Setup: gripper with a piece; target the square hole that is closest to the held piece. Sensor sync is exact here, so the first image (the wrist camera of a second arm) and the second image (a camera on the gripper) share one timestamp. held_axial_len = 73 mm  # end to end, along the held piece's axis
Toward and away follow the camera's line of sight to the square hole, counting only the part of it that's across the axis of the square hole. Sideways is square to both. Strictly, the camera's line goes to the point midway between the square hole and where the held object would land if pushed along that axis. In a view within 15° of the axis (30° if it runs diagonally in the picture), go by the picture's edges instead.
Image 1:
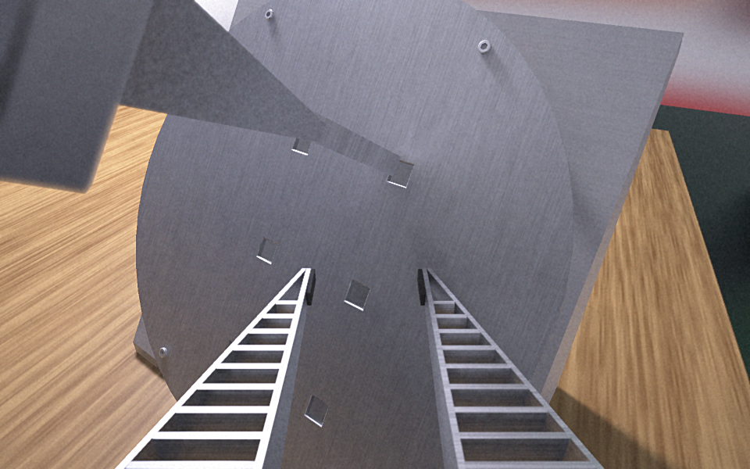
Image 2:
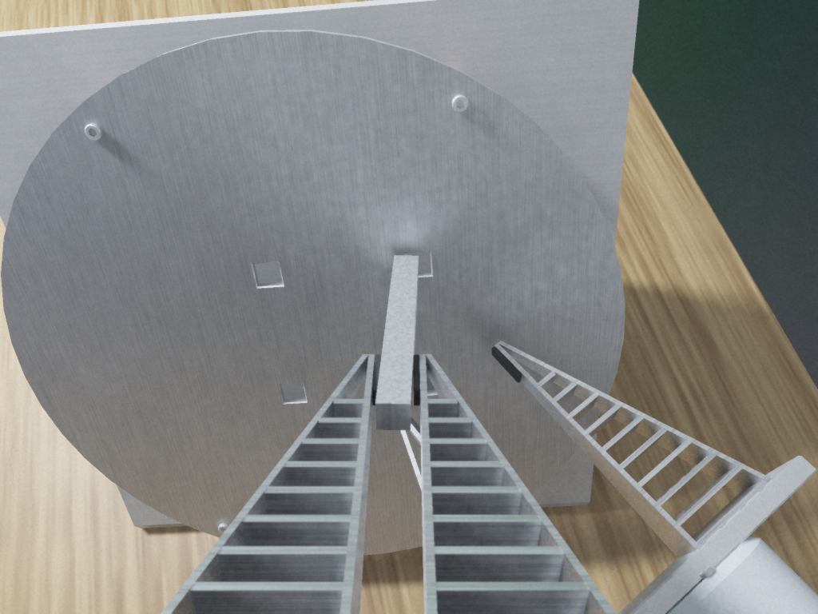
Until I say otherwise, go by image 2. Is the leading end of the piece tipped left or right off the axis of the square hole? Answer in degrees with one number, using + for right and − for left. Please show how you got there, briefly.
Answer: Leading end at [406, 266]
50 mm back along its center line: [398, 356]
If it were straight, that would be at [405, 355]
The difference has a component of 7.1 px left
At about 3.91 px/mm, that's 7.1 / 3.91 = 1.8 mm
Its back end leans asin(1.8 / 50) = 2° that way, so its leading end points right
Answer: +2

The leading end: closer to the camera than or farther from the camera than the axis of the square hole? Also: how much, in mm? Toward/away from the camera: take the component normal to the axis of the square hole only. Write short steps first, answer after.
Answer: Image 2: leading end at [406, 266], square hole at [417, 264]
Image 1: leading end at [388, 163], square hole at [399, 172]
Let g be the gap along the axis, d the offset away from image 2's camera, and s the offset to the right in image 2
s ≈ -3.7 mm
In image 2 it looks 0.4 mm out along the axis: 0.45 g + 0.89 d + 0.02 s = 0.4
In image 1 it looks -1.5 mm across the axis (down is positive): 1.0 d - 0.05 s = -1.5
Solving: g = 4.4 mm, d = -1.7 mm
Answer: Closer, 1.7 mm
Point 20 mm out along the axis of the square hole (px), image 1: [375, 161]
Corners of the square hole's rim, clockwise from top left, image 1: [394, 159], [413, 165], [405, 186], [386, 180]
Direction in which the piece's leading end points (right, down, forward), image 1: [0.50, 0.09, 0.86]
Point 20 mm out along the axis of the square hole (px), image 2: [418, 294]
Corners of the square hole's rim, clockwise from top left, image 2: [403, 253], [430, 252], [431, 275], [405, 277]
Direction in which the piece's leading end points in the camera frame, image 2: [0.04, -0.52, 0.86]
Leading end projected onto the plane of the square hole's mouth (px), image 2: [406, 260]
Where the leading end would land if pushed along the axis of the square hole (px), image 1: [393, 165]

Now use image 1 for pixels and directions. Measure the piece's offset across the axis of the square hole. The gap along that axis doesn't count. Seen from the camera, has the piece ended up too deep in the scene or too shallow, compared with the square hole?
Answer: Too deep

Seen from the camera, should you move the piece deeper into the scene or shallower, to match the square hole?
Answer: Shallower
